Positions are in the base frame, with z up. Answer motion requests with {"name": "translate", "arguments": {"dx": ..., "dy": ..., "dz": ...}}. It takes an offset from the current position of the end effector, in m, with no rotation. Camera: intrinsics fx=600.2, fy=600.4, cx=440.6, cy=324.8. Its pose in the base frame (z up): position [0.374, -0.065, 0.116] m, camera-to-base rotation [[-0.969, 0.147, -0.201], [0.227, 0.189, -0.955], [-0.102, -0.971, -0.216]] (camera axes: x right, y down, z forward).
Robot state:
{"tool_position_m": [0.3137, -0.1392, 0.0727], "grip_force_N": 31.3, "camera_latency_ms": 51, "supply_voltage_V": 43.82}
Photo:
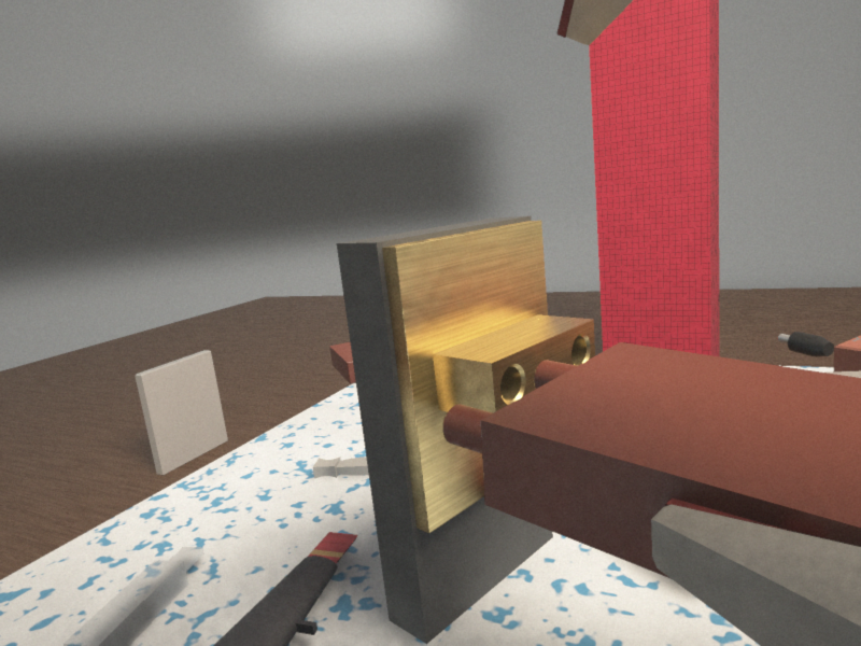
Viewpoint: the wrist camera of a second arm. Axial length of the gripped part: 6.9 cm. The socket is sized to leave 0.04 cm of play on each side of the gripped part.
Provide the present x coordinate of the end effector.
0.3137

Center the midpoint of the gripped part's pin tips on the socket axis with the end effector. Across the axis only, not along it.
{"name": "translate", "arguments": {"dx": -0.0253, "dy": -0.0166, "dz": -0.0033}}
